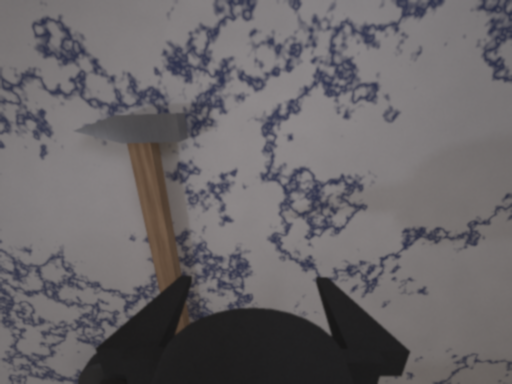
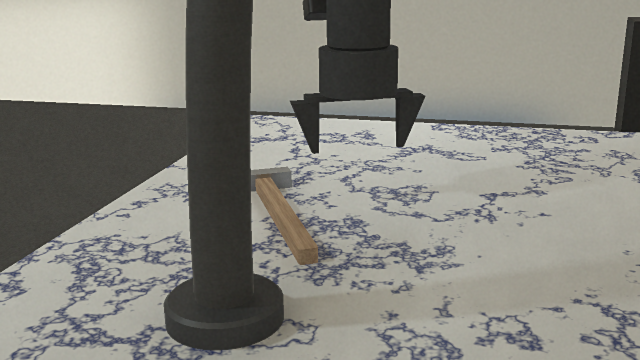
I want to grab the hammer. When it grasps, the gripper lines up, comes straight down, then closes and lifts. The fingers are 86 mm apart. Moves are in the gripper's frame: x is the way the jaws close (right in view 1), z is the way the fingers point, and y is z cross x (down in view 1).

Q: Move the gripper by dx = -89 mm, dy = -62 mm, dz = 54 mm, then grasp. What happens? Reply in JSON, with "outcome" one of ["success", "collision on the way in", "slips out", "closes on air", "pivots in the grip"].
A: {"outcome": "success"}

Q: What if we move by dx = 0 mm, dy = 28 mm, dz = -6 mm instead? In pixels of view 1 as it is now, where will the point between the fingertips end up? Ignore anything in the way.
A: [253, 315]

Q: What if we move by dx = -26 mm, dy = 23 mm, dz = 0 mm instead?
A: [218, 303]

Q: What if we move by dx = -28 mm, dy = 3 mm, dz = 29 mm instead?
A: [220, 256]

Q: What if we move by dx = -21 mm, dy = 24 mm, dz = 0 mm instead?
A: [224, 304]
